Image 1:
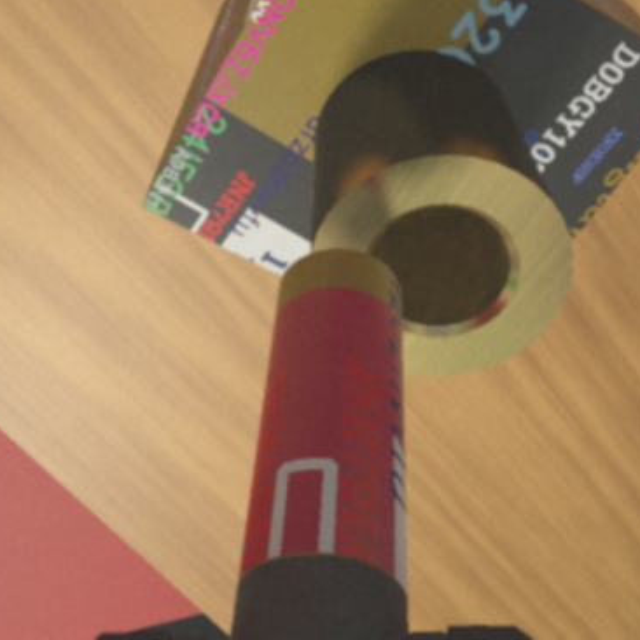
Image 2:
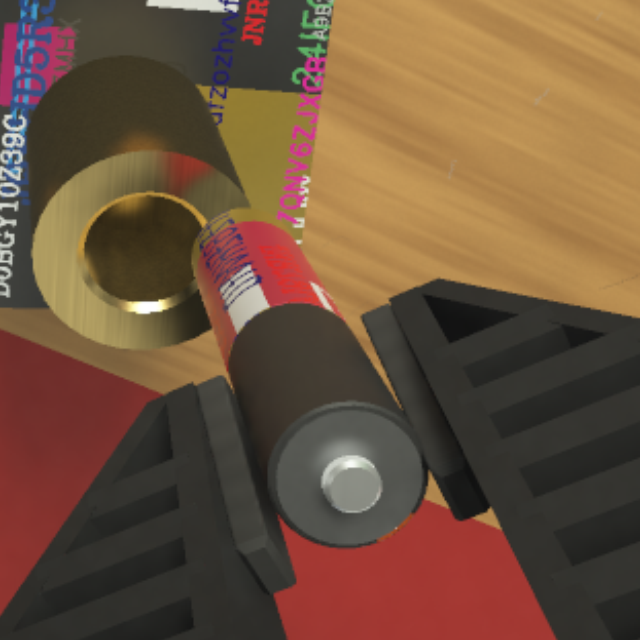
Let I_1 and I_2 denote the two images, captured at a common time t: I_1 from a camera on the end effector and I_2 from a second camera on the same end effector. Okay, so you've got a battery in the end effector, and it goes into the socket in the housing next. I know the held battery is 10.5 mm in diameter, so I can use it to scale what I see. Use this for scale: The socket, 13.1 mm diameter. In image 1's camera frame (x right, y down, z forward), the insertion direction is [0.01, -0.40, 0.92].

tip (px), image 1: (340, 291)
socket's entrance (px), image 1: (440, 272)
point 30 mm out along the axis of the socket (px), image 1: (498, 550)
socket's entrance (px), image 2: (146, 253)
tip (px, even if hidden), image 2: (243, 256)
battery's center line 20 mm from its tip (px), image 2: (280, 334)
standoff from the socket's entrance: 5.6 mm
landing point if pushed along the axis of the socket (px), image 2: (233, 229)
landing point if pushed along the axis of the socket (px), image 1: (339, 255)
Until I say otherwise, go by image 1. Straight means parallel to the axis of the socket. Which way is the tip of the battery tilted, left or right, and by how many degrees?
Right, 4 degrees
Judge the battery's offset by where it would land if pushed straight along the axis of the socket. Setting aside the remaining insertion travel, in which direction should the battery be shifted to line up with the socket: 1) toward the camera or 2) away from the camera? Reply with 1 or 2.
2
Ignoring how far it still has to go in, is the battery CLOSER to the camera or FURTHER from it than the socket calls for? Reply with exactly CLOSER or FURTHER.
CLOSER
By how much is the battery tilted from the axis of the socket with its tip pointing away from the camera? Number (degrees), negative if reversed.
-10
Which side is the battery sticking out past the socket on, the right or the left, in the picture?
left
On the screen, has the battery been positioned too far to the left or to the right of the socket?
It has been positioned too far to the left.
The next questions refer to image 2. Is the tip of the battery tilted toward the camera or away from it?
away
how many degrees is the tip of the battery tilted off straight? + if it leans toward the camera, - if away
-11°
